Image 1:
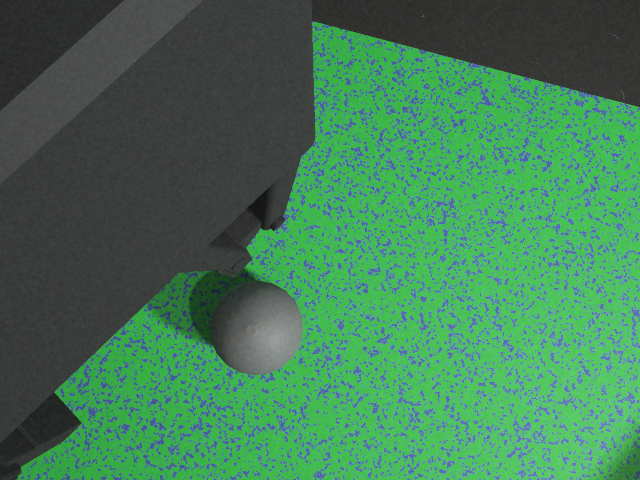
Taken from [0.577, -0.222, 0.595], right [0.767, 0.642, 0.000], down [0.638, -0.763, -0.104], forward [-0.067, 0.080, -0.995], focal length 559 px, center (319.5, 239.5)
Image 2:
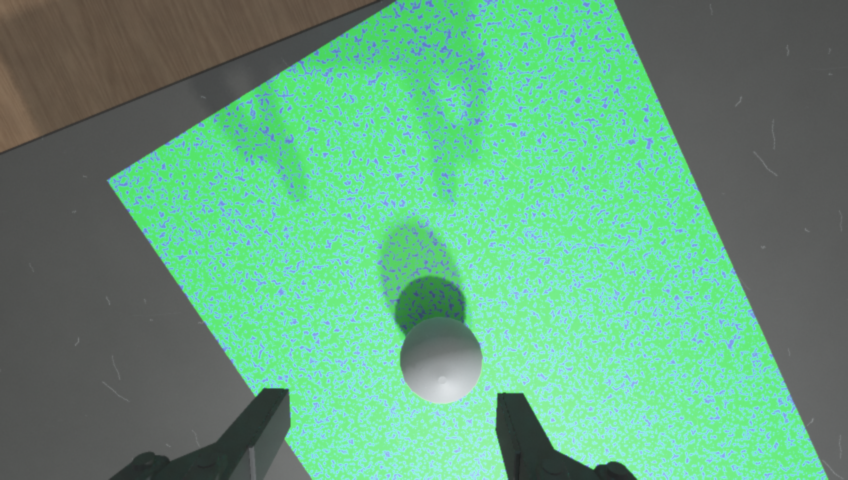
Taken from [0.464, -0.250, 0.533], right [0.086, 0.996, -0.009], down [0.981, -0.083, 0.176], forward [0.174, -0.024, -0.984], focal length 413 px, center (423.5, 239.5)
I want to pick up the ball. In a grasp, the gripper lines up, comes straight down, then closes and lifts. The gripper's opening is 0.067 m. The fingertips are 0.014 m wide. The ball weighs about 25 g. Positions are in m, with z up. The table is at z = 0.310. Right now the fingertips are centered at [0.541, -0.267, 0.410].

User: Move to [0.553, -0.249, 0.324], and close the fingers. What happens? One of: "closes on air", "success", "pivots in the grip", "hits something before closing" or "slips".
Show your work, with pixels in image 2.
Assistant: Open fingertips: [380, 332] and [505, 335]
Their height above the table: 0.014 m
Way in: clear.
The fingers overlap it by 0.029 m from their tips.
Width at the pads: 0.042 m
Once gripped, the pads press on it about 20° from head-on.
Weight: about 25 g
Center of mass: [440, 359], 0.011 m horizontally from the middle of where it's gripped
The pads can hold that.
Answer: success

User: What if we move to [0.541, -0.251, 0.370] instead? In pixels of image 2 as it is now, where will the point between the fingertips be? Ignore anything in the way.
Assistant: [441, 351]

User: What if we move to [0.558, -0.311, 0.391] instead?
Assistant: [289, 429]

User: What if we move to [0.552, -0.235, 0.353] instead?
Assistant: [474, 356]
